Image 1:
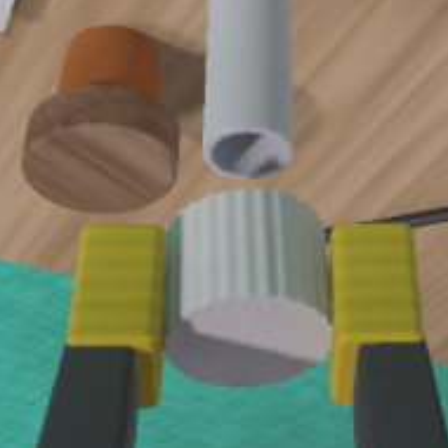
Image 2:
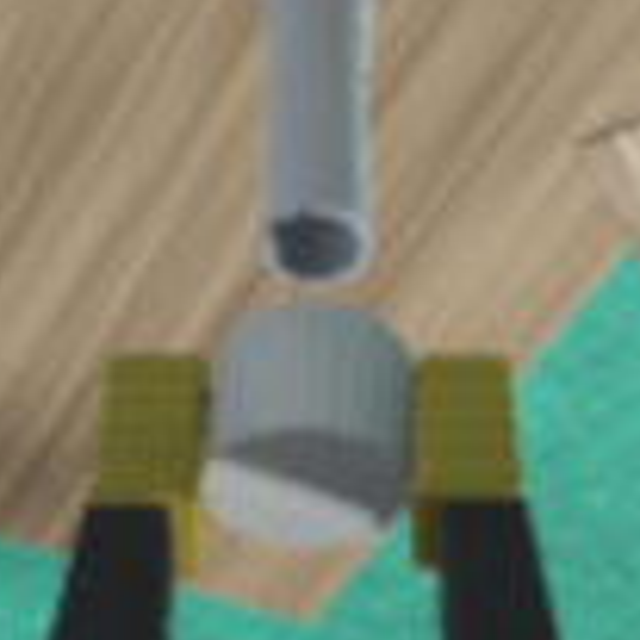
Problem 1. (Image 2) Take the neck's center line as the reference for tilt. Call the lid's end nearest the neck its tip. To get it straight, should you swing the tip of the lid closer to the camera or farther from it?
farther
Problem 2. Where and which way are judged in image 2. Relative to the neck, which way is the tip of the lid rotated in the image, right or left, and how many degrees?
Right, 3 degrees
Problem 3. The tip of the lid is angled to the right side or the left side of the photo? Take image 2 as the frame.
It is angled to the right side.
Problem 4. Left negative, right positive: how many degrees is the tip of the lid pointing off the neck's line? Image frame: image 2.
3°
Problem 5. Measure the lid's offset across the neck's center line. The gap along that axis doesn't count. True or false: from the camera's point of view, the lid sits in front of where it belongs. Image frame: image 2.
False
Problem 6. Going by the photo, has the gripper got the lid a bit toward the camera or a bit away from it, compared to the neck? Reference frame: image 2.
A bit away from the camera, 2 mm.
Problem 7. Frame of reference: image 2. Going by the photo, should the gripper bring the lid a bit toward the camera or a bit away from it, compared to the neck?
A bit toward the camera, 2 mm.
